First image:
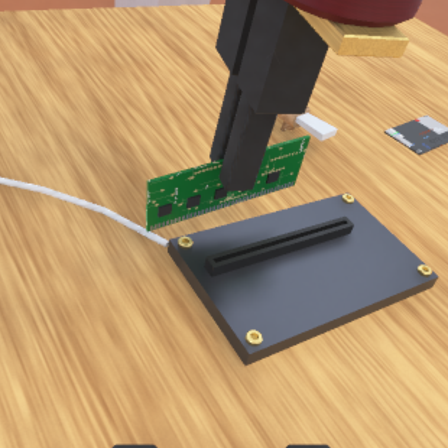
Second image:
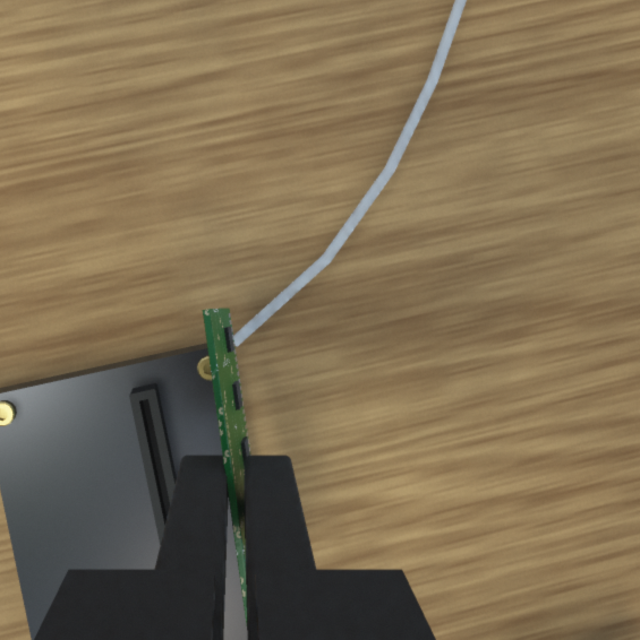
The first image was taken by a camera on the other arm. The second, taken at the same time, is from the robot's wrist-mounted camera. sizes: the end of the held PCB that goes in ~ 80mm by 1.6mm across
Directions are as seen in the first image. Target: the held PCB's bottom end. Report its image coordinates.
(224, 206)

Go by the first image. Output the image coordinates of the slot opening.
(285, 239)

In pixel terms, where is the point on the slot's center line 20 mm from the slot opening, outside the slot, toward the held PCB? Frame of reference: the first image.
(296, 208)

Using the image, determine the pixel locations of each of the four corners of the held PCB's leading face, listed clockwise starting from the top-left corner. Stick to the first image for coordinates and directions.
(149, 228), (289, 184), (291, 186), (150, 231)

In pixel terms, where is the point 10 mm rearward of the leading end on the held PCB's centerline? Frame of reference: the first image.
(226, 193)

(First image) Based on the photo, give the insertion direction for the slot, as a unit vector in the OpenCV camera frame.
[-0.18, 0.75, 0.63]

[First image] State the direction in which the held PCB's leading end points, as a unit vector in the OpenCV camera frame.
[-0.12, 0.61, 0.78]

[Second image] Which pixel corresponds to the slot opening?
(173, 541)

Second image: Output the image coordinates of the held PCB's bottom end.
(248, 455)

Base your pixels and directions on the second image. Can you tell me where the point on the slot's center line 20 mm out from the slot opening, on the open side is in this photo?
(168, 587)

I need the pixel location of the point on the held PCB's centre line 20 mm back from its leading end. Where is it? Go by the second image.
(240, 478)

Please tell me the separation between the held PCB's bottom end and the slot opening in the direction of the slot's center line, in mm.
6.3 mm

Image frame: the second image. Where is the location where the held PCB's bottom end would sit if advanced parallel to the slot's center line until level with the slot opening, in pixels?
(246, 446)

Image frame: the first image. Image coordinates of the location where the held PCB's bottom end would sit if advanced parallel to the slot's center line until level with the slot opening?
(221, 216)

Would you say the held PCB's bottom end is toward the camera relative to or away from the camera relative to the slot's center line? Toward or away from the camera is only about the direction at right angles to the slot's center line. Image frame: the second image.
Toward

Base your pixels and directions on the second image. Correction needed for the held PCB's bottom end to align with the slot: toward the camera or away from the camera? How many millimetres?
Away, 25.5 mm

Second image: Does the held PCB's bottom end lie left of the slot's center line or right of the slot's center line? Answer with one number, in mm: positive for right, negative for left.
21.2

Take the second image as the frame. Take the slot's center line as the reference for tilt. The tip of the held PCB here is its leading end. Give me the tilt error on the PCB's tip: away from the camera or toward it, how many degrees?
Away from the camera, 8°

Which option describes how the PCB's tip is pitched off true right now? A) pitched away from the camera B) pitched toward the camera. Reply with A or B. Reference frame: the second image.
A

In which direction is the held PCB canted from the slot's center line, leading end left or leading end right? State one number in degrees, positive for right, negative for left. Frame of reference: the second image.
10

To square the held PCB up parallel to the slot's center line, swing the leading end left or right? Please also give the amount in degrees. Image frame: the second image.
Left, 10°

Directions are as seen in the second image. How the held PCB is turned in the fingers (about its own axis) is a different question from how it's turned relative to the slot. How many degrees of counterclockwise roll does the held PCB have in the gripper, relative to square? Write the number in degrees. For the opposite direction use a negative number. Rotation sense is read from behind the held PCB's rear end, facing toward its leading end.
9
